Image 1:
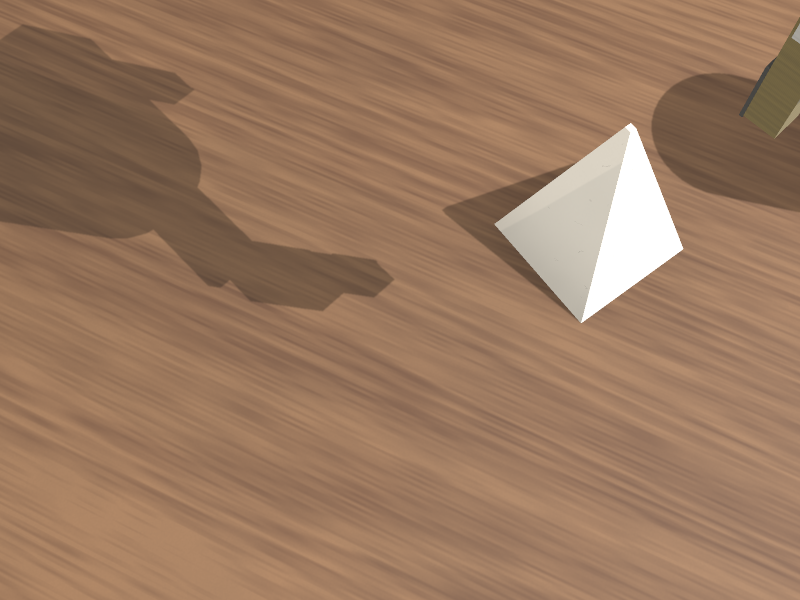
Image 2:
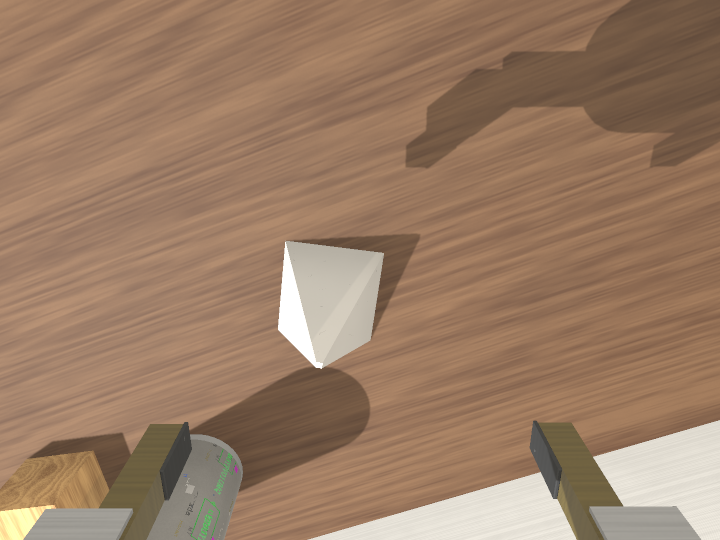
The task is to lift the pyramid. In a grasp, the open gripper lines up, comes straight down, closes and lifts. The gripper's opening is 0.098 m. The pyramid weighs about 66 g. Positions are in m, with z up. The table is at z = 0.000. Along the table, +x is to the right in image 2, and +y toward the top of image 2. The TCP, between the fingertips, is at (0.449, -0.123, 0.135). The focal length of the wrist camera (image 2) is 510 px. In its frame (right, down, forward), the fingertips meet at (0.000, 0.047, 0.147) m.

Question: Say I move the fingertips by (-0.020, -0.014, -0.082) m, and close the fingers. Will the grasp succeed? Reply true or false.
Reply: true
